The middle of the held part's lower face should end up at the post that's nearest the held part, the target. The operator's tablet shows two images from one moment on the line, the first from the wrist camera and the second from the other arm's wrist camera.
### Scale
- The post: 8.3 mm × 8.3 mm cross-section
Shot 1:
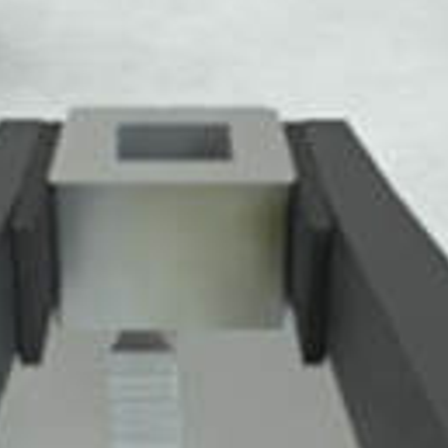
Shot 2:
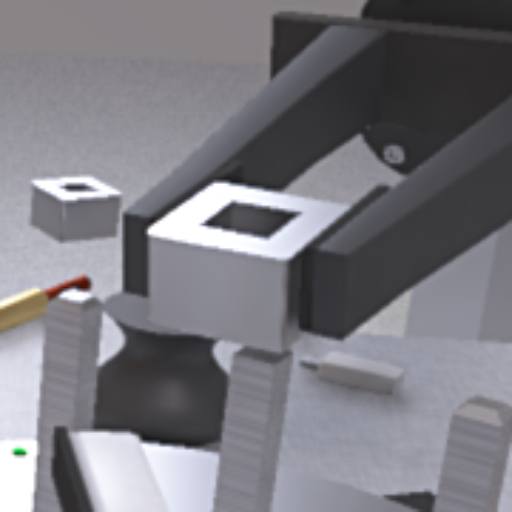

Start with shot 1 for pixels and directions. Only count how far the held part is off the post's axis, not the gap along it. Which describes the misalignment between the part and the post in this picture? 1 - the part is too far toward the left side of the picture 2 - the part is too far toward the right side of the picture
2

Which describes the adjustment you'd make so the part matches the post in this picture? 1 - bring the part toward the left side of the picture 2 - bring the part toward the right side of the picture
1

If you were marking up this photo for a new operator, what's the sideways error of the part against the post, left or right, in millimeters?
Right, 4 mm

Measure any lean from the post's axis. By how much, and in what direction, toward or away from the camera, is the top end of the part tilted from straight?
8° away from the camera

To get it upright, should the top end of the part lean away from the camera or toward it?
toward

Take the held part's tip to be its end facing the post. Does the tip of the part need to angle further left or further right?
Further right
